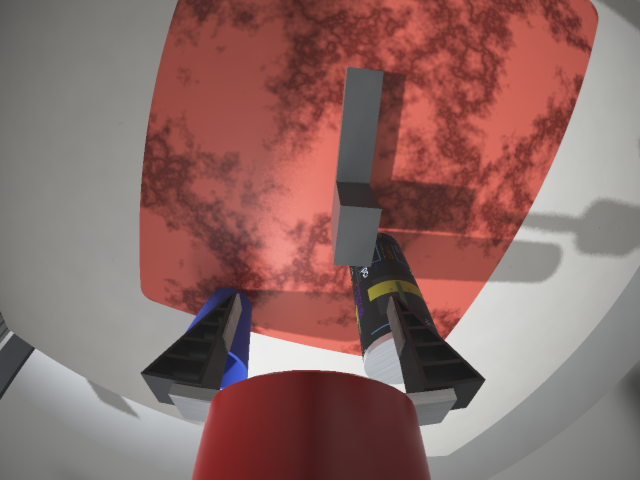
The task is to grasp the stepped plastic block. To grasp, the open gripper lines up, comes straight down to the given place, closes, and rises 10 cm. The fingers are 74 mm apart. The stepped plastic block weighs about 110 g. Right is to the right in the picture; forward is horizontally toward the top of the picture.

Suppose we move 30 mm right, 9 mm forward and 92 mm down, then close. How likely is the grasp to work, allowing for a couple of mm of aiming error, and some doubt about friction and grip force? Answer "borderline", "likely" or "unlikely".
likely

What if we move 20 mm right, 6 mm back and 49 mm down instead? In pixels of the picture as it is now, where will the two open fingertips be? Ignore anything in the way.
(289, 259) and (402, 261)

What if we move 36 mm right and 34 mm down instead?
(313, 265) and (433, 266)

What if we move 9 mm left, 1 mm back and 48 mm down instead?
(243, 254) and (359, 256)

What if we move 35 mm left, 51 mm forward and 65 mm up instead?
(62, 300) and (318, 327)

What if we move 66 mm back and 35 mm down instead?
(265, 338) and (366, 340)

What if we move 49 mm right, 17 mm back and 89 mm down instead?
(331, 244) and (422, 246)

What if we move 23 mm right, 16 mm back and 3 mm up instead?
(286, 329) and (425, 328)

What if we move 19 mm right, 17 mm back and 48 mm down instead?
(288, 275) and (398, 277)
